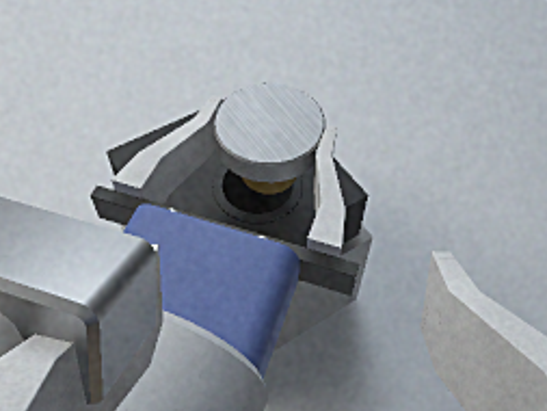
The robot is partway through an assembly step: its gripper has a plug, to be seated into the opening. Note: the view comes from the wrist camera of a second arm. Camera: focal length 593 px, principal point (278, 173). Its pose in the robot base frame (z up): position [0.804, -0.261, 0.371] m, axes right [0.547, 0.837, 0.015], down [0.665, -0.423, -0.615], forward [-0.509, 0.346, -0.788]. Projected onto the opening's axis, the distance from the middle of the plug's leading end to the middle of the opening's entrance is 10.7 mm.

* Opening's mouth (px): (257, 184)
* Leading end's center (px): (269, 171)
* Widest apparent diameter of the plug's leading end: 56 px
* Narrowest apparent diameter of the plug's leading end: 44 px
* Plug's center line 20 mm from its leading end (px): (269, 142)
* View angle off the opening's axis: 37°
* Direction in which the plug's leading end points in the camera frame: [-0.01, 0.62, 0.79]
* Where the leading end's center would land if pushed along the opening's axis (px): (269, 185)

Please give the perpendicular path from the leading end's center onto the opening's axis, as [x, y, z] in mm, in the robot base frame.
[-3.3, -4.4, 0.0]

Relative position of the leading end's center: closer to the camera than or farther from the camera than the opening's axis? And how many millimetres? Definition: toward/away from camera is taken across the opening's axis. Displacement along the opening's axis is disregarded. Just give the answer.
1 mm closer

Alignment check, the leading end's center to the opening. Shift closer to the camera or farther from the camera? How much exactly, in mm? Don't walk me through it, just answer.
1 mm farther

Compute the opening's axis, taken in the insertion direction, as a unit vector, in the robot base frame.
[0.00, 0.00, -1.00]

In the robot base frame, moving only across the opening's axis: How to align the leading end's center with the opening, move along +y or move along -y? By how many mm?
4 mm -y

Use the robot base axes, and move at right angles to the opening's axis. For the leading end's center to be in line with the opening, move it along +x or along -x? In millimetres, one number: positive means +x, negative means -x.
-3
